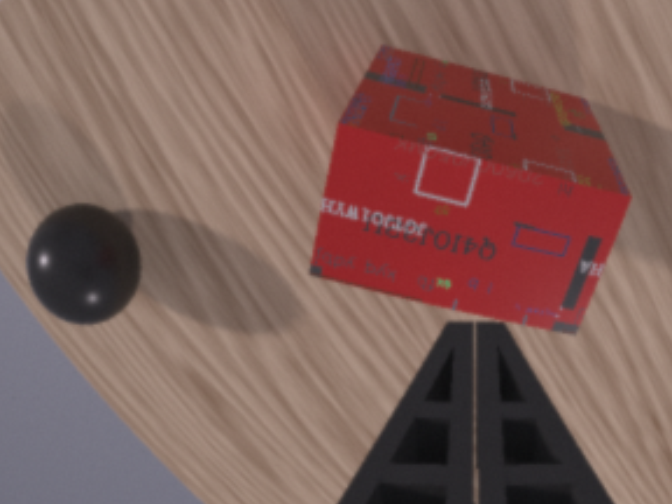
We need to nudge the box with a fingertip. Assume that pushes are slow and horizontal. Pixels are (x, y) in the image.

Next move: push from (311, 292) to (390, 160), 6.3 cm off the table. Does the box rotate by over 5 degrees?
Yes
